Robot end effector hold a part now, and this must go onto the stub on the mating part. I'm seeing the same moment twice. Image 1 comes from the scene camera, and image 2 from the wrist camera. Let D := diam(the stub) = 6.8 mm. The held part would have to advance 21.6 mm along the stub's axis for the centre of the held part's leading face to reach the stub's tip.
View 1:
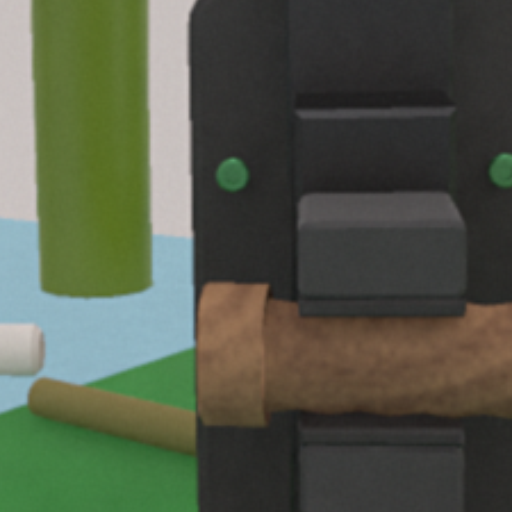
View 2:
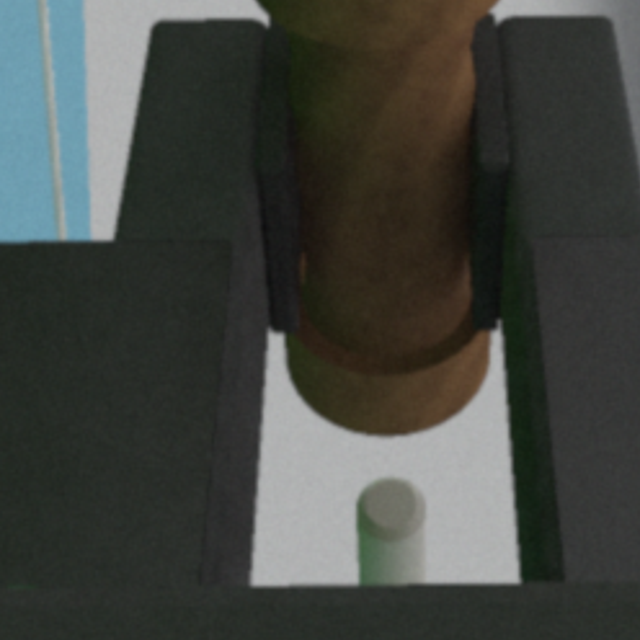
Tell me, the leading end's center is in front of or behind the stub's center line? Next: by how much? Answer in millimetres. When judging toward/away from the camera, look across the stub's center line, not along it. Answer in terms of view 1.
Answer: in front, 1 mm
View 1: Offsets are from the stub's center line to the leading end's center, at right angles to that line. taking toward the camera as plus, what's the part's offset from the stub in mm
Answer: +1 mm
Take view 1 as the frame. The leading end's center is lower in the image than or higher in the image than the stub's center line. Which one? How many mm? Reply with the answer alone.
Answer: 0 mm
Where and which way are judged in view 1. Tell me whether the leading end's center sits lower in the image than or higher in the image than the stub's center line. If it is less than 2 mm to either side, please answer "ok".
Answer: ok
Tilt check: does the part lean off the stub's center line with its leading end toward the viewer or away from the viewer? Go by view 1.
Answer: away
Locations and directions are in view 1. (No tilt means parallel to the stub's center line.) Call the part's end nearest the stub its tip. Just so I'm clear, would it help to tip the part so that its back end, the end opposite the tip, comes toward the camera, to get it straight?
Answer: No
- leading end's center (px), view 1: (204, 354)
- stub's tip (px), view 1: (42, 350)
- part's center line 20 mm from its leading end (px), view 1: (362, 357)
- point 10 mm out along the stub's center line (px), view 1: (117, 350)
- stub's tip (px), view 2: (390, 503)
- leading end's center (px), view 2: (388, 351)
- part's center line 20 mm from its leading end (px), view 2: (384, 188)
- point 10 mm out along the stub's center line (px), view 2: (389, 442)
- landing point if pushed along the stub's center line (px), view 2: (390, 488)
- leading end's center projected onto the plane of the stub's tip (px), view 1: (40, 353)
